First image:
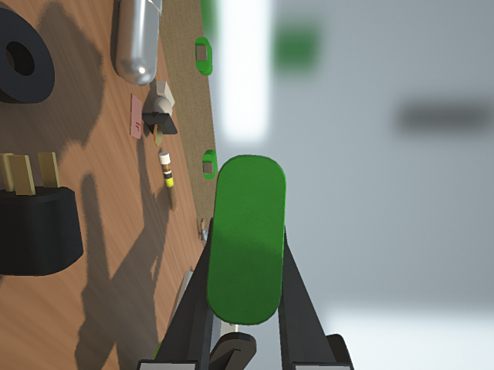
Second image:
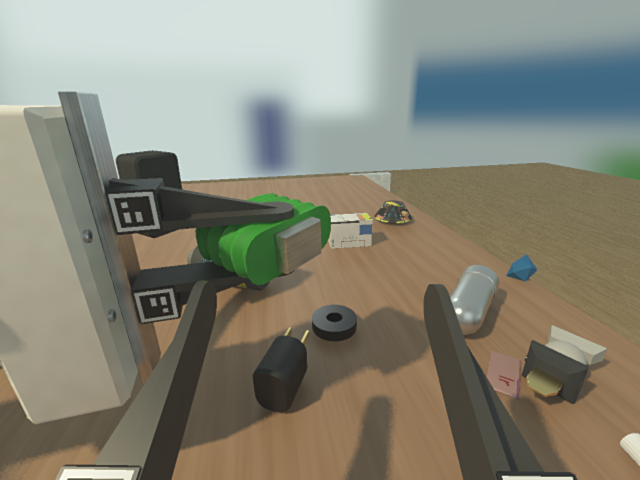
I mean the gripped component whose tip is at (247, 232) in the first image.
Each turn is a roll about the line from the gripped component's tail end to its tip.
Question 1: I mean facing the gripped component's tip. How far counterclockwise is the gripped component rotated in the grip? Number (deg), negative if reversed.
3
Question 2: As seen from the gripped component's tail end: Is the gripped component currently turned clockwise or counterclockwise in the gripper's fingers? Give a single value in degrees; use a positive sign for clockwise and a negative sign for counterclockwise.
3
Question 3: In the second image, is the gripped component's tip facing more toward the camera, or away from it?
Toward
